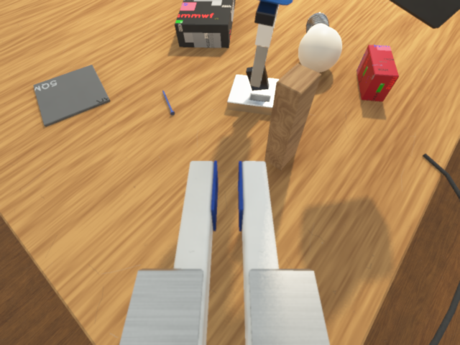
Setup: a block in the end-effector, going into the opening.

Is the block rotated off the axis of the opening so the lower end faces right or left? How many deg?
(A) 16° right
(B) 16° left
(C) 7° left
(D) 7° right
A
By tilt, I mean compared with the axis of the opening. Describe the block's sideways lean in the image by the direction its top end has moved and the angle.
Left, 16°
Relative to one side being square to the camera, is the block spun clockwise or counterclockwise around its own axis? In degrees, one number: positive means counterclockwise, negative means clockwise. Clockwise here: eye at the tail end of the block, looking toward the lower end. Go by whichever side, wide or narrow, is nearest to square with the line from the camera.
-19
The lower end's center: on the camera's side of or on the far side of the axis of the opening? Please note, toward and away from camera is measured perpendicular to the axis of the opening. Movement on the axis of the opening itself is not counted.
far side
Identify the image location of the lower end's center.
(260, 88)
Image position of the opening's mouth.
(259, 97)
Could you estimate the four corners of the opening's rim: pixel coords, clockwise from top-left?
(250, 93), (270, 95), (269, 101), (249, 99)
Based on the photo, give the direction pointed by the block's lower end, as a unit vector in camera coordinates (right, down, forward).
[0.30, 0.48, 0.82]
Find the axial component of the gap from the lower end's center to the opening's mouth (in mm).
7.4 mm
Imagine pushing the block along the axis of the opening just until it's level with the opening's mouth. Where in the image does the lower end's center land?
(260, 94)
